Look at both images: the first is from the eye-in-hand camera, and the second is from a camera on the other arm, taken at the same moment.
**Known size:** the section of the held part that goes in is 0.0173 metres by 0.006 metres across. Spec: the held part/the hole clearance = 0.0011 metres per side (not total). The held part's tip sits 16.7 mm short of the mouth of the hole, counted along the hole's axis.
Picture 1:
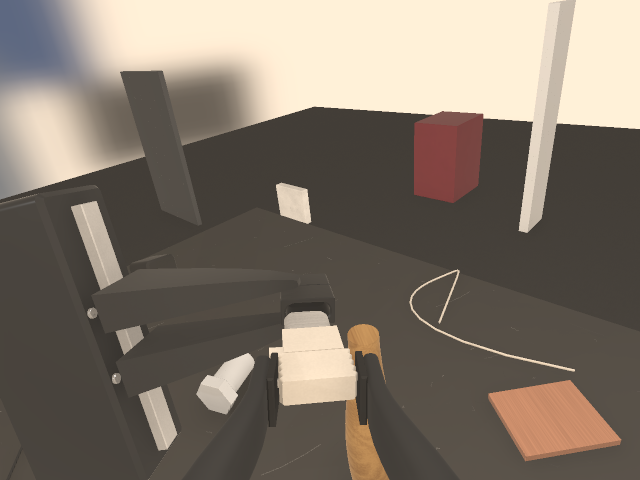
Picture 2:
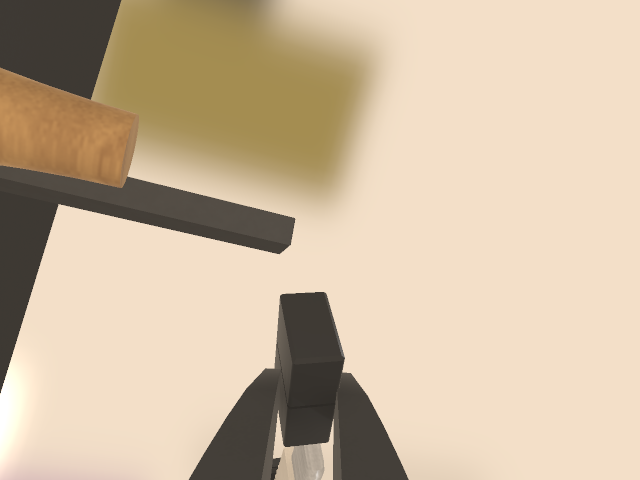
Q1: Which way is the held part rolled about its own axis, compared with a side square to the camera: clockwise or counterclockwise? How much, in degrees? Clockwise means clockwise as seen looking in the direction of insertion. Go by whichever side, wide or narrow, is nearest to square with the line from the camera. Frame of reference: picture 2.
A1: Clockwise, 27.3°
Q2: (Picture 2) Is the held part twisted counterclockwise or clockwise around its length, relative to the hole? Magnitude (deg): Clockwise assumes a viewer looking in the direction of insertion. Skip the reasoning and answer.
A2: 0.0°
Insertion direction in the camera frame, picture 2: [0.10, -0.80, -0.59]
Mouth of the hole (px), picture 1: (308, 311)
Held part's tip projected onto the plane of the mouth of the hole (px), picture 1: (302, 301)
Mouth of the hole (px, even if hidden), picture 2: (299, 408)
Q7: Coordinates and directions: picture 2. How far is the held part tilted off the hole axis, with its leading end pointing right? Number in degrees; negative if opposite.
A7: 5.9
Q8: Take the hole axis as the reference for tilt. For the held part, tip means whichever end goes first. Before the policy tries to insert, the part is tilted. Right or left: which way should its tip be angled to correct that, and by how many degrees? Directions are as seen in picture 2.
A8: Left, 5.9 degrees
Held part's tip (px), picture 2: (312, 446)
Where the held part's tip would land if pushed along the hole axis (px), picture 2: (318, 413)
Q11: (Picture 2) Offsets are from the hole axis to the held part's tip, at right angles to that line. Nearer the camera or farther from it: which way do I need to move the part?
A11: Farther from it.
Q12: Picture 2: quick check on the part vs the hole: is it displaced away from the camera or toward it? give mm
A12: toward the camera, 0.7 mm
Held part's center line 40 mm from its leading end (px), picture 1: (317, 382)
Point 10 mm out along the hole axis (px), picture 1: (310, 321)
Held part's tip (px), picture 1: (305, 317)
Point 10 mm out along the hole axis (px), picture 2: (297, 429)
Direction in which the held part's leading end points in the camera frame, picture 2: [0.20, -0.78, -0.59]
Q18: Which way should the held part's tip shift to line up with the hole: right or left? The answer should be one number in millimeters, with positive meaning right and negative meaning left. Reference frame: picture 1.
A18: 1.5
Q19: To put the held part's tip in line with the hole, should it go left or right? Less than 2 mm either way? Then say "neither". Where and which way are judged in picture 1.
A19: neither
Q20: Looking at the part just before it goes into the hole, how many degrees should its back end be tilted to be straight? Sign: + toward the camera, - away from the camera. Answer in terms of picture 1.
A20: +5.9°
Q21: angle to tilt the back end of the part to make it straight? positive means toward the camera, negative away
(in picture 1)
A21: +5.9°
